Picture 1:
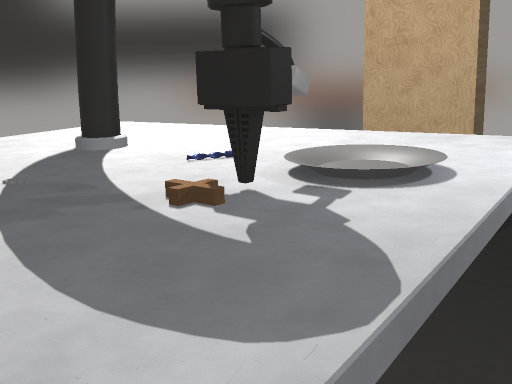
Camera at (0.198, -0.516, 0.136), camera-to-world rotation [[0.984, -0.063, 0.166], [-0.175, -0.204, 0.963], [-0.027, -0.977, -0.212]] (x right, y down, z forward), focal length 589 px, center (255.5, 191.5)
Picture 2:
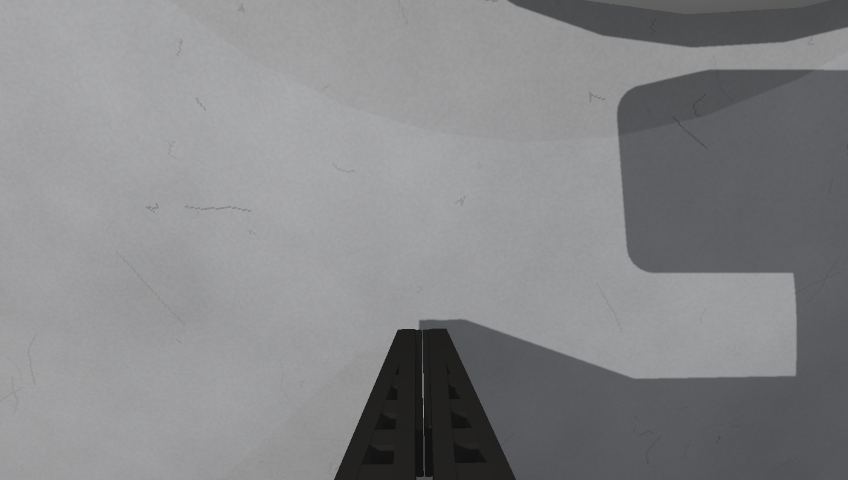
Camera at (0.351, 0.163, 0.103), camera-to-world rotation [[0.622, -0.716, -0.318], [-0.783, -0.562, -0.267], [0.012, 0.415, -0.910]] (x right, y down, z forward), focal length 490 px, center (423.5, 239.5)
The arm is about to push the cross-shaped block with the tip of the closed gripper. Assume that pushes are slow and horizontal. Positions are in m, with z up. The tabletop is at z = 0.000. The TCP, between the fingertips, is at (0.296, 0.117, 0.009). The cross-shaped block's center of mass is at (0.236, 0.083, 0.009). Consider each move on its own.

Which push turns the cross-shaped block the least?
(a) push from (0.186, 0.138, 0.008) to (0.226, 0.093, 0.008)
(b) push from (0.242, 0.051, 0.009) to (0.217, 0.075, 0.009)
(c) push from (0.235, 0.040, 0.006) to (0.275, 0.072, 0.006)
(a)

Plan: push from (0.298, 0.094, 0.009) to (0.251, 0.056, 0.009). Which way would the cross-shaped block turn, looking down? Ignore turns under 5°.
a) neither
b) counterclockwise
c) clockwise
c

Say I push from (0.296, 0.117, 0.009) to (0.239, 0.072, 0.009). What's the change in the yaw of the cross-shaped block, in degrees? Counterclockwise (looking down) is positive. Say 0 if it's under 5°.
-17

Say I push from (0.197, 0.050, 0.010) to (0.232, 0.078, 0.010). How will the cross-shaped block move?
It slides along with almost no turn.

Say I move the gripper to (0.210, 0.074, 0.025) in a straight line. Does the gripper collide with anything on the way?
Yes.

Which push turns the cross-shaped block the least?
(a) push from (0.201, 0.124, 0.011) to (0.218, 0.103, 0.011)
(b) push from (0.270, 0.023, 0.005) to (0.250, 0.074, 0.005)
(a)
